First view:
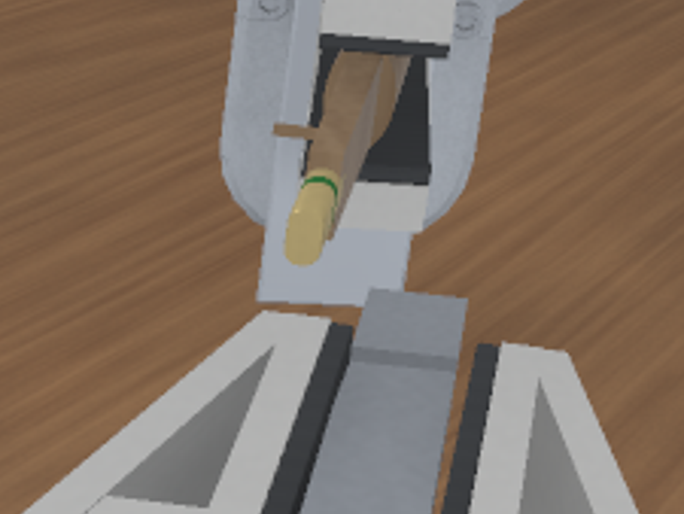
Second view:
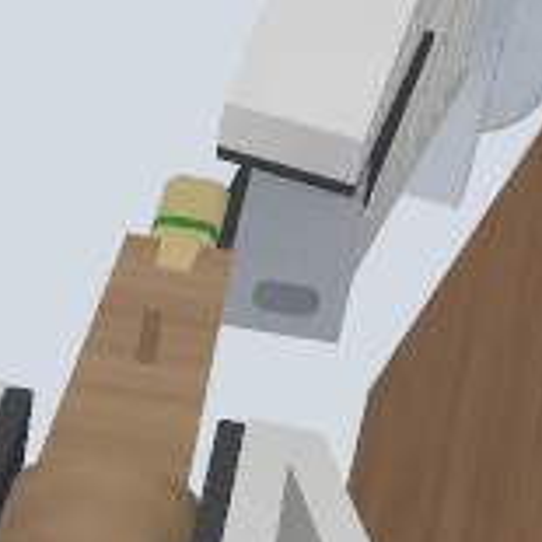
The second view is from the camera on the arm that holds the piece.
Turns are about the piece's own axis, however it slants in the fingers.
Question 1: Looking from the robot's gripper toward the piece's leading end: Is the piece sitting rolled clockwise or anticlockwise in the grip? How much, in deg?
0 degrees
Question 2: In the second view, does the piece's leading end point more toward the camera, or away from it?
Away
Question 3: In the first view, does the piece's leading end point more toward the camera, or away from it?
Toward
